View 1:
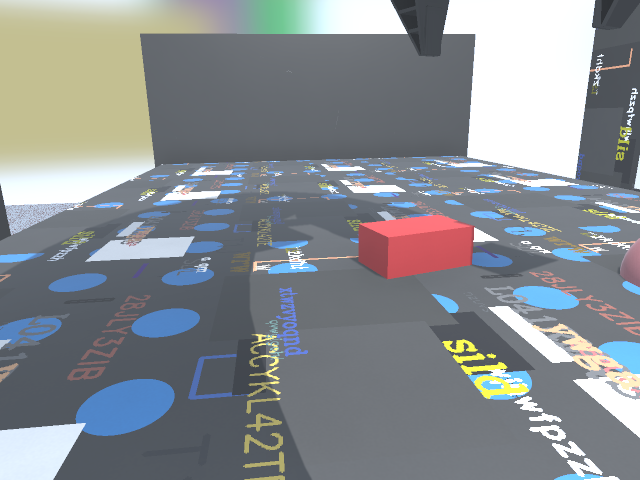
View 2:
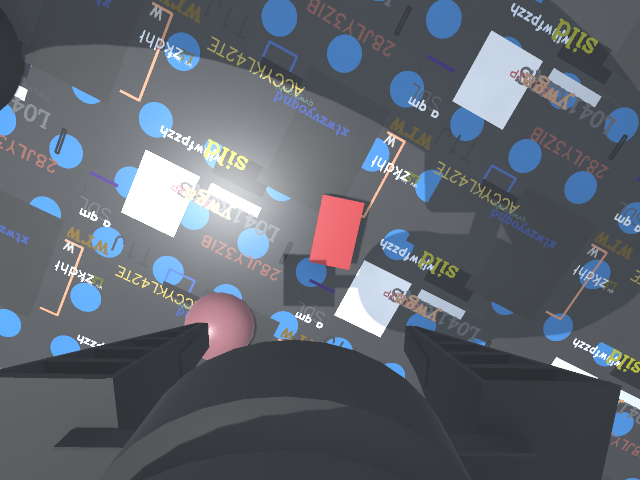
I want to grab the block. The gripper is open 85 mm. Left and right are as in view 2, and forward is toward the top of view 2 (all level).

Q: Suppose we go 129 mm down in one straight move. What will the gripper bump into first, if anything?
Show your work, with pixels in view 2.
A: Path of the gripper's tip: [306, 336] to [313, 262]
Height above the table: 104 mm to -26 mm
After 104 mm, a finger hits the table at [366, 265].
Answer: The table
